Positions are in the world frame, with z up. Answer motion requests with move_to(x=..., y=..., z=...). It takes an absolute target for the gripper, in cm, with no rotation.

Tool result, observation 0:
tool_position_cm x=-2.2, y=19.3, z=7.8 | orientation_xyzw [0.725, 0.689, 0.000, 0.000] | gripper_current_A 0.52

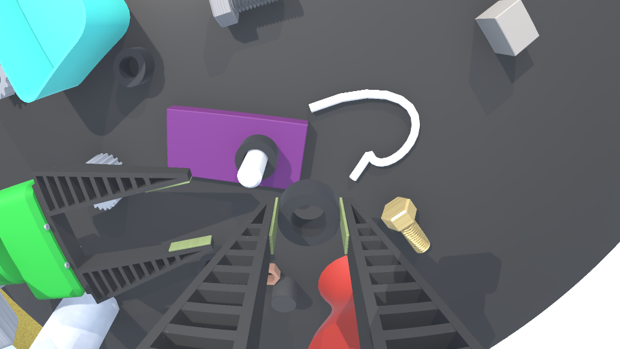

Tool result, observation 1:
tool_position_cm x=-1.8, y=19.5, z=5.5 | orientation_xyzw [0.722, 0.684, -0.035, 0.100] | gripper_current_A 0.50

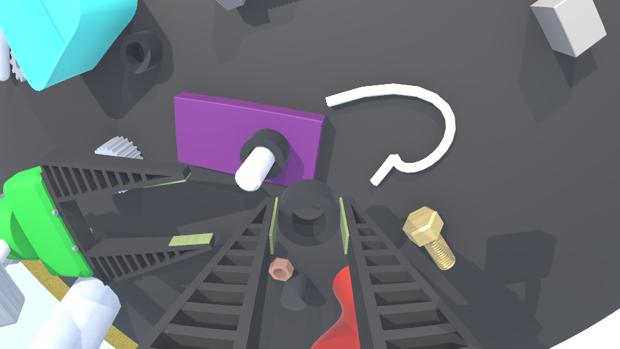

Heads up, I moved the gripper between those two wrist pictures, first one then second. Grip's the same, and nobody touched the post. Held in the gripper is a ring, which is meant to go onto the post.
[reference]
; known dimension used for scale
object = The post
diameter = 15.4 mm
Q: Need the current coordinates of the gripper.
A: x=-1.8, y=19.5, z=5.5
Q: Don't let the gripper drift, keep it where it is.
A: move_to(x=-1.8, y=19.5, z=5.5)
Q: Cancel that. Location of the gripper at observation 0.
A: x=-2.2, y=19.3, z=7.8
